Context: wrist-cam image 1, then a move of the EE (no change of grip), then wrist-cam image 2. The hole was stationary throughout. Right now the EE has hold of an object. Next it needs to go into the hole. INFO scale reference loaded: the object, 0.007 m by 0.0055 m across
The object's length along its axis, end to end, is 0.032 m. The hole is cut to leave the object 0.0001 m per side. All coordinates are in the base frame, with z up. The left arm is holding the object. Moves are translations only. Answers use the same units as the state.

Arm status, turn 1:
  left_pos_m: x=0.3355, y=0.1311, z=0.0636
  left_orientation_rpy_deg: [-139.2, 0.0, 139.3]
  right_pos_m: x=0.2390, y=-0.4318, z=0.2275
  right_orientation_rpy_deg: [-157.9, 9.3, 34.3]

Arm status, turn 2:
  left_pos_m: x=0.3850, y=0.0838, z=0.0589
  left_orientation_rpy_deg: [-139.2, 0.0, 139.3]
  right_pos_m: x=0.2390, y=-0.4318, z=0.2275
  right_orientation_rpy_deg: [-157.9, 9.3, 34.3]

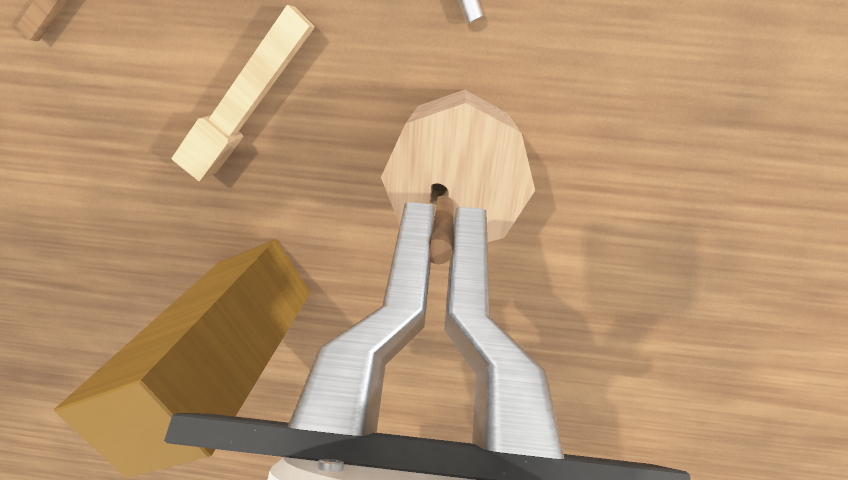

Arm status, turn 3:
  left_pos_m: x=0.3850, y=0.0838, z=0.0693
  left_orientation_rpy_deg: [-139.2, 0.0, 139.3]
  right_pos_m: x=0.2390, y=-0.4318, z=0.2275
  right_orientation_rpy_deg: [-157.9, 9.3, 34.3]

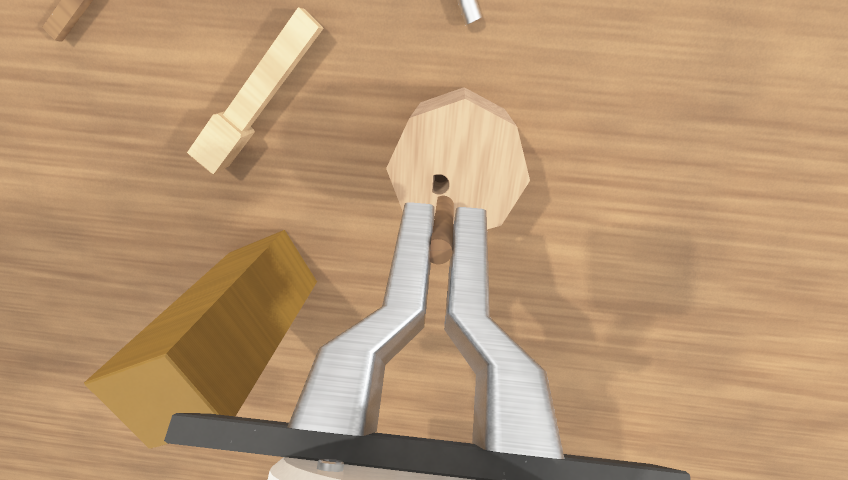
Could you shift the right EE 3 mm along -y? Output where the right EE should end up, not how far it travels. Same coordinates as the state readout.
x=0.2390, y=-0.4348, z=0.2275
